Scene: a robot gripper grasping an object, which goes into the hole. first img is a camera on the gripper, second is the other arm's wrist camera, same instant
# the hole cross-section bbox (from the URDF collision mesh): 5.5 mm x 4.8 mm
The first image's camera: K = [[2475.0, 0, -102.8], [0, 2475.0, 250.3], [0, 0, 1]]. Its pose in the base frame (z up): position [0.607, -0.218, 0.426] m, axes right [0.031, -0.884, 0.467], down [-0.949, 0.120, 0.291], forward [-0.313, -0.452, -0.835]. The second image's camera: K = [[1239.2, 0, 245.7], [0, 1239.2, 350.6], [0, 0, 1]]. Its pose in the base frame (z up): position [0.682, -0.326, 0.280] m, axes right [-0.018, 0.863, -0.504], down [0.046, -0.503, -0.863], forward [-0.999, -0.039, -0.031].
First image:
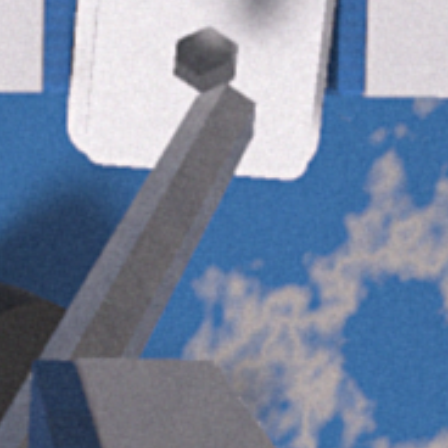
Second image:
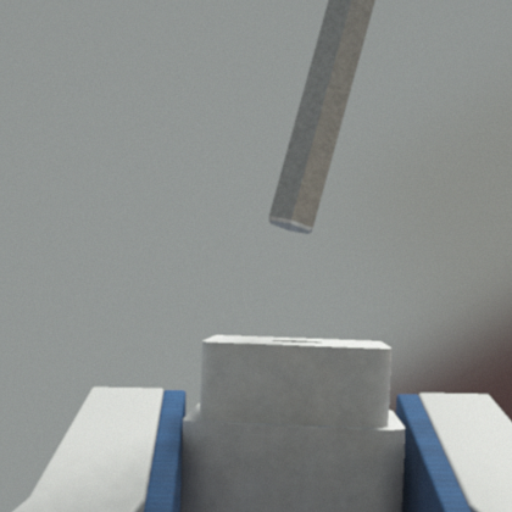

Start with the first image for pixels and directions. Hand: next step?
Swing the object's rear end 13 degrees right and 6 degrees up in the image, pivoting on its tip. Move the object 1.1 mm left and 1.3 mm up in the image. Then slide it straight in.
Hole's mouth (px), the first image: [205, 60]
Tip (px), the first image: [225, 114]
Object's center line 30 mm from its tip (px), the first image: [133, 280]
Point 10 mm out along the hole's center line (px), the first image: [211, 92]
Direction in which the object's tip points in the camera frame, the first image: [0.31, -0.39, 0.87]
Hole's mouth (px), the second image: [297, 341]
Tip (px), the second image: [289, 227]
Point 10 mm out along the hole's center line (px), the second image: [301, 237]
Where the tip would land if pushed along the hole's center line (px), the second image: [285, 340]
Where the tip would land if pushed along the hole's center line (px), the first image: [219, 77]
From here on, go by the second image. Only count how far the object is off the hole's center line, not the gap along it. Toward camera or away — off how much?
1.3 mm away from the camera.
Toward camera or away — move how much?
1.3 mm toward the camera.
